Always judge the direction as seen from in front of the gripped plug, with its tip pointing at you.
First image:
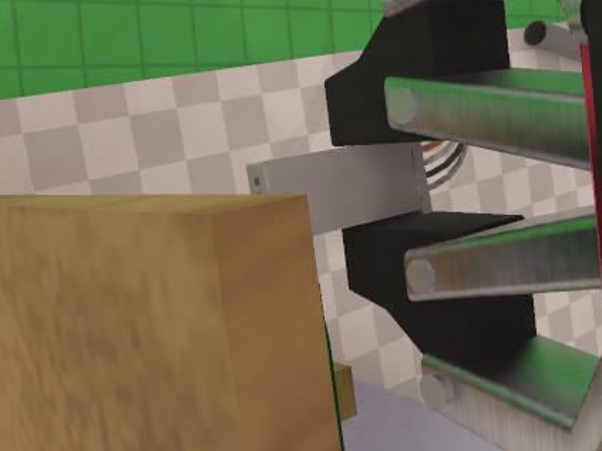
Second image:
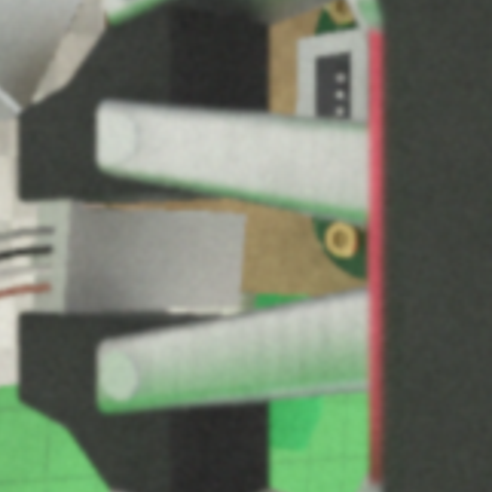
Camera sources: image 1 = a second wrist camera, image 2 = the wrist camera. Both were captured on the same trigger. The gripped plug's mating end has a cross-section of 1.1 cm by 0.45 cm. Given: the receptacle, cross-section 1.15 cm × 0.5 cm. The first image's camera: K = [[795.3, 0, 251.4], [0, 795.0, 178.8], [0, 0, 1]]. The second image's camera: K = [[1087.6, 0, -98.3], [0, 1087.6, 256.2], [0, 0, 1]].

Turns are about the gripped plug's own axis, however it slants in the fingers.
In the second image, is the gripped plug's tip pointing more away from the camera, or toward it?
Away

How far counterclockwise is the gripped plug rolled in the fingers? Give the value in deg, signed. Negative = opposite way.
5.1

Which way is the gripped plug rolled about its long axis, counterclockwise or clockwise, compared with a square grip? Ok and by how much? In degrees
Counterclockwise, 5.1°
